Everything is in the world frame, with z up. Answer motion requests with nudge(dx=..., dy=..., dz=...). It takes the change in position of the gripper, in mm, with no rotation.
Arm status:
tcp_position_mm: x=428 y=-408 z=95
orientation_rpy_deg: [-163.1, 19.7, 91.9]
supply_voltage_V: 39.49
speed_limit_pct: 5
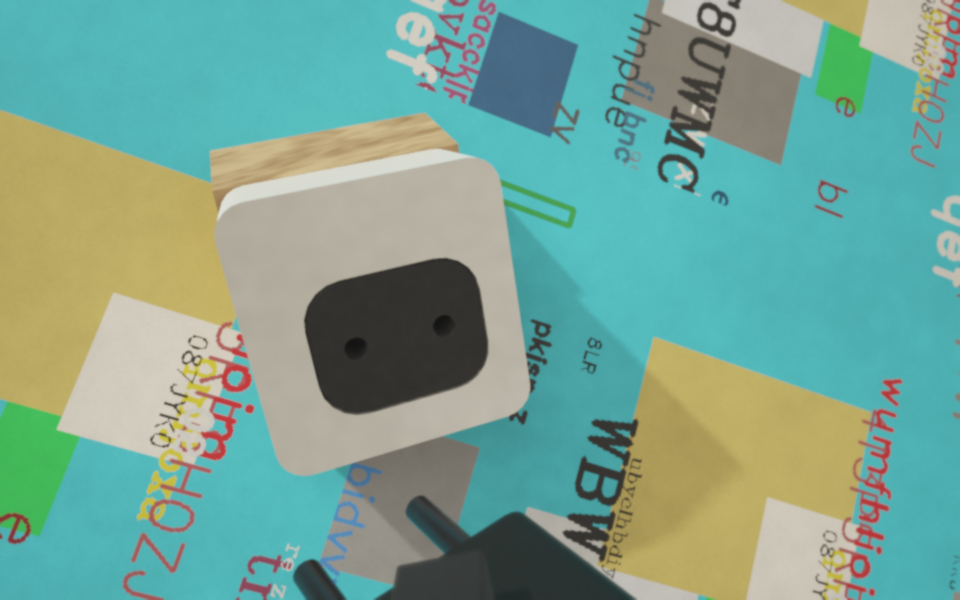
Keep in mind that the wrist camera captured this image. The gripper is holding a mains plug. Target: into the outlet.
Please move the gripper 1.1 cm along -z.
nudge(dx=0, dy=0, dz=-11)
